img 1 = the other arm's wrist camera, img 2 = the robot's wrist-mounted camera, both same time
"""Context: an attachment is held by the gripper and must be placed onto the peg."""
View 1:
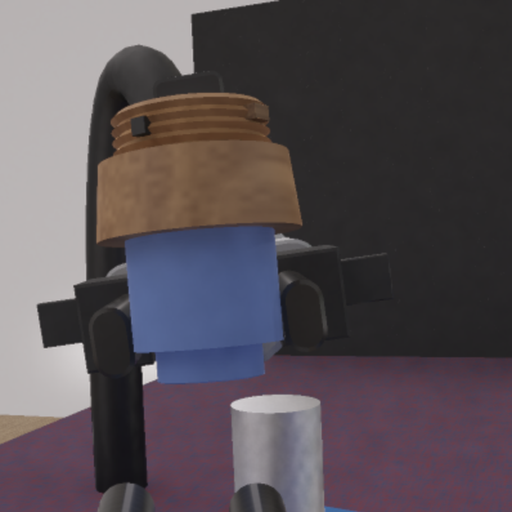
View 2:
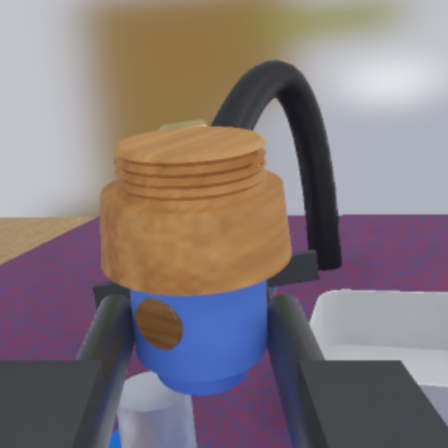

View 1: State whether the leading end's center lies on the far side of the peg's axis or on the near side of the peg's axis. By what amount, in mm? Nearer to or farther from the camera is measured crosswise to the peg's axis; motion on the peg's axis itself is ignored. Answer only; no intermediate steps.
Far side, 2 mm
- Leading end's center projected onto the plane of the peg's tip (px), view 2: (205, 388)
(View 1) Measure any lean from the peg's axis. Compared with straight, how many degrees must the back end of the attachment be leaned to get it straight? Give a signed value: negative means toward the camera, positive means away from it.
-5°
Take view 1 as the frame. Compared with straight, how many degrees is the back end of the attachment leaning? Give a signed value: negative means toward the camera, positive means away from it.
+5°
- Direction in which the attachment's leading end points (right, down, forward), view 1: [0.08, 1.00, 0.00]
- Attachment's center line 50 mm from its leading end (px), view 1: (194, 176)
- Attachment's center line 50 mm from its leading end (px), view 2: (192, 200)
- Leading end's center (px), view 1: (211, 378)
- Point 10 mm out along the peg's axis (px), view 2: (148, 357)
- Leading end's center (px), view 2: (203, 367)
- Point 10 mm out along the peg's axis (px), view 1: (273, 363)
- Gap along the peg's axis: 7 mm
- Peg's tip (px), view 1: (275, 403)
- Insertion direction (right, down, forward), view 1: [0.05, 0.99, 0.10]
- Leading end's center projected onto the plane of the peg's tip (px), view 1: (212, 404)
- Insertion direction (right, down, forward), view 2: [0.09, 0.98, 0.18]
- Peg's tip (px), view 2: (152, 389)
